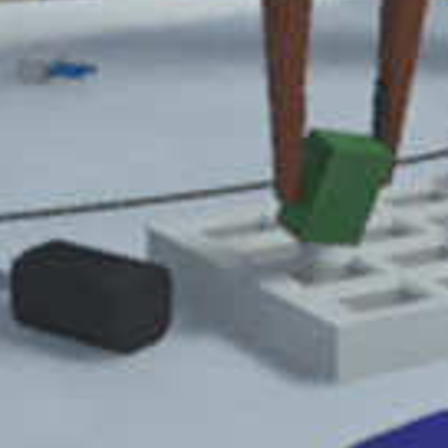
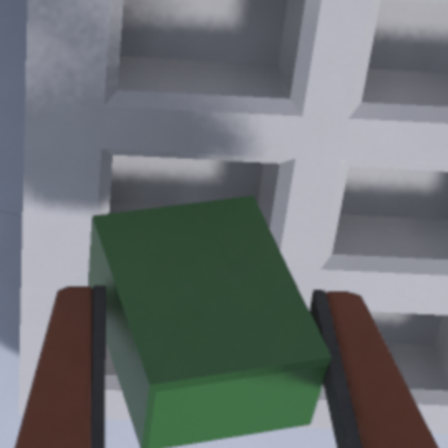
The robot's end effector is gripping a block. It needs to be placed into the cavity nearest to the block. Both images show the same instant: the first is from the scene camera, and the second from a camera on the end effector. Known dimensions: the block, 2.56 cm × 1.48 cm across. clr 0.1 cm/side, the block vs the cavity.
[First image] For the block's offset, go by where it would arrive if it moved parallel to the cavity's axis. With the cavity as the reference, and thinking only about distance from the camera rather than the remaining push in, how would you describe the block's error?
Closer to the camera than the target

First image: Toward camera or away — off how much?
1.5 mm toward the camera.

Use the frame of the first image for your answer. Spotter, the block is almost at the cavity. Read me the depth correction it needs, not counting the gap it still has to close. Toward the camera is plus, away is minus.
-1.5 mm

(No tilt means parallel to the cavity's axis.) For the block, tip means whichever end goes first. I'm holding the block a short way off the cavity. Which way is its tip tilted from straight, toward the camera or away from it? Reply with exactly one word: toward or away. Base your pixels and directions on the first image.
away

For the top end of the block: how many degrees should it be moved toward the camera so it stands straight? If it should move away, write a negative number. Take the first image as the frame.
-3°

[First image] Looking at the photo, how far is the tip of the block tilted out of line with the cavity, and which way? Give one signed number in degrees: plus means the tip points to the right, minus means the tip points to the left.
-20°

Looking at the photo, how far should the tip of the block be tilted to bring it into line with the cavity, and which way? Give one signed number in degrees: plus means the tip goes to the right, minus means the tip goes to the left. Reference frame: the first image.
20°

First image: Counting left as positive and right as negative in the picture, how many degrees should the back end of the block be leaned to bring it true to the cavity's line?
20°

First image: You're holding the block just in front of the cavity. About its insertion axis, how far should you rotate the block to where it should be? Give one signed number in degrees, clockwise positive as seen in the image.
+2°

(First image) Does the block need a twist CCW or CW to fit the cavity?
It needs a 2° twist CW.

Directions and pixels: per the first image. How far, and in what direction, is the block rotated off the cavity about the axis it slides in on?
2 degrees counterclockwise

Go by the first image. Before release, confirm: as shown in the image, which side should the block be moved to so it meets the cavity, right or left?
Right

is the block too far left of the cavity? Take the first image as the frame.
yes
